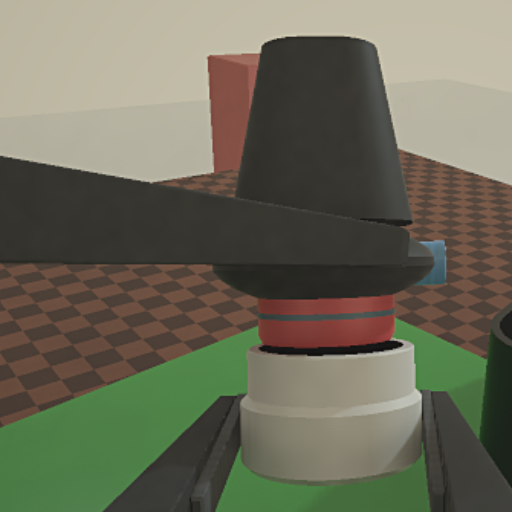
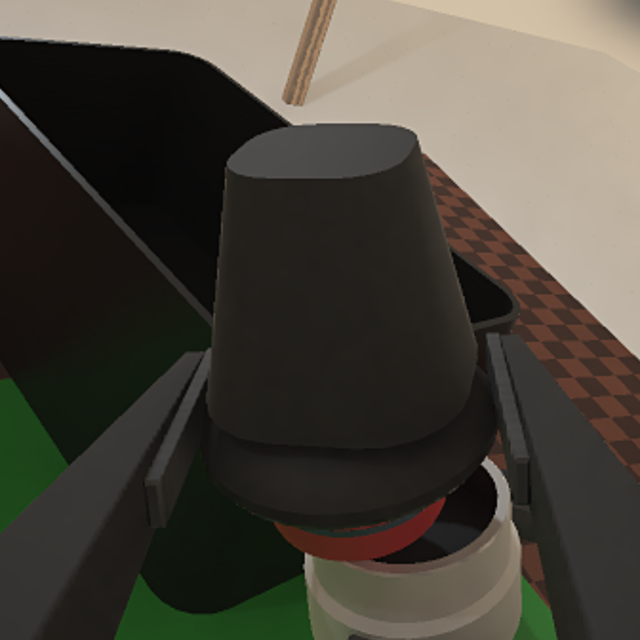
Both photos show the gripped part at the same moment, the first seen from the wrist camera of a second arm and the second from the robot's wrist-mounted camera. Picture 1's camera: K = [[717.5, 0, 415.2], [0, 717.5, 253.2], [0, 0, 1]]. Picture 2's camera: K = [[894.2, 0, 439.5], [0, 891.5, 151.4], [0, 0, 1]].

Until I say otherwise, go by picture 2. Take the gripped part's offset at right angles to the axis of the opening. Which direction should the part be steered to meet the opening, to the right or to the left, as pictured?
It should be steered to the right.

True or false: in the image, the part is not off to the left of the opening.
False

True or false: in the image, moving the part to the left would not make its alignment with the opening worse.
False
